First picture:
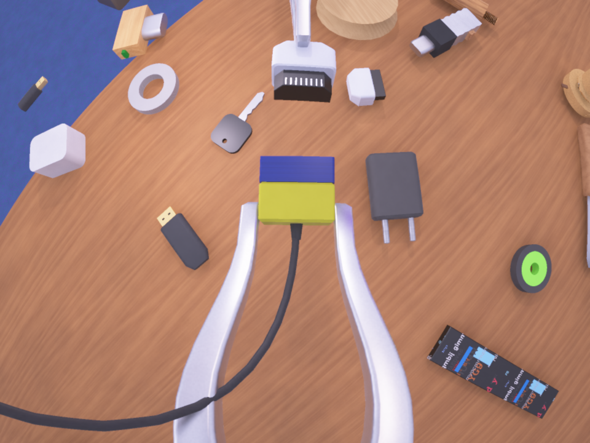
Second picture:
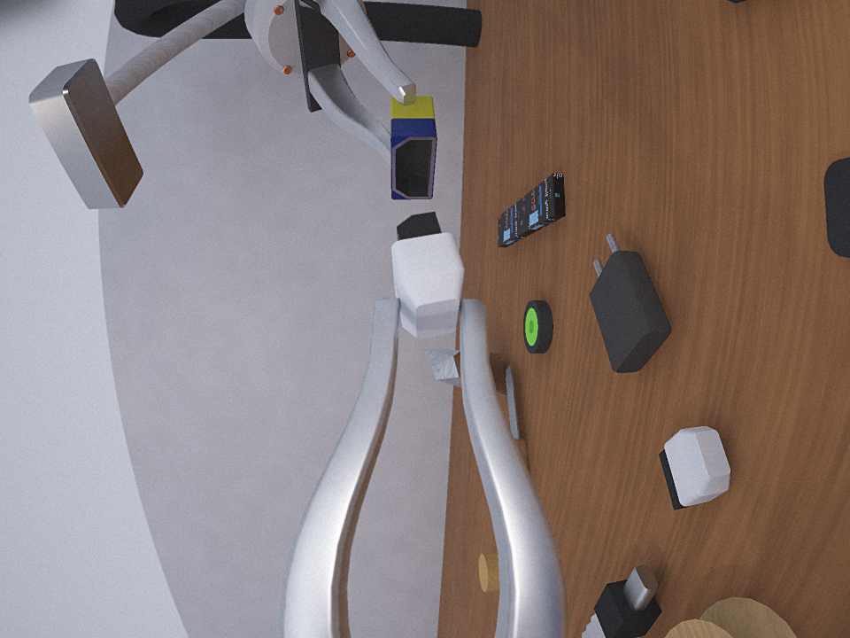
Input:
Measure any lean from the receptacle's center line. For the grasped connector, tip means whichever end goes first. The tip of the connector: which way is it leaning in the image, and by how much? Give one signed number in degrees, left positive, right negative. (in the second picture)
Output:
10°

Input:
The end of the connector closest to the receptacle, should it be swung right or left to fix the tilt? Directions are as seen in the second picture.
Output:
It should be swung right.

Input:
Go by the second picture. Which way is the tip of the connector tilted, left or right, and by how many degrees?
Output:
Left, 10 degrees

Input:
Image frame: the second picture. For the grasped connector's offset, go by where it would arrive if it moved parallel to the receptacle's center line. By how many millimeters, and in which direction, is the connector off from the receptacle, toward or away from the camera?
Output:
2 mm away from the camera

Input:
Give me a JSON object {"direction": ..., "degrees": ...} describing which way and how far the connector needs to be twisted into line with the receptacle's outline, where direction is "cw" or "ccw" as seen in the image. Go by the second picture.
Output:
{"direction": "cw", "degrees": 2}

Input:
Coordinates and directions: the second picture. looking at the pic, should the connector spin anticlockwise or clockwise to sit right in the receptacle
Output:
clockwise
